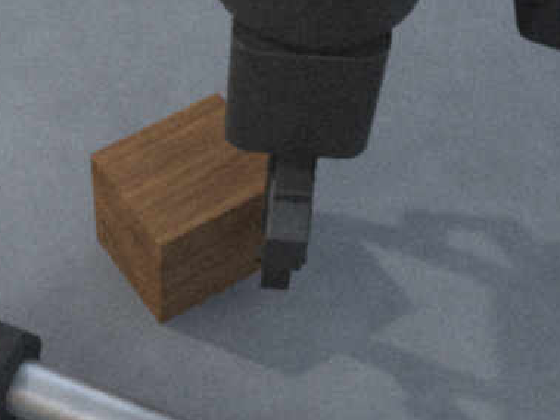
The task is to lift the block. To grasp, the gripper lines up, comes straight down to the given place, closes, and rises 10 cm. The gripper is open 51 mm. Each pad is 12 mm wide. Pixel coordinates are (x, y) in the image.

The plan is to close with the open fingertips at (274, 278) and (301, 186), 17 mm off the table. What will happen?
A finger catches its edge, and pushes it aside.
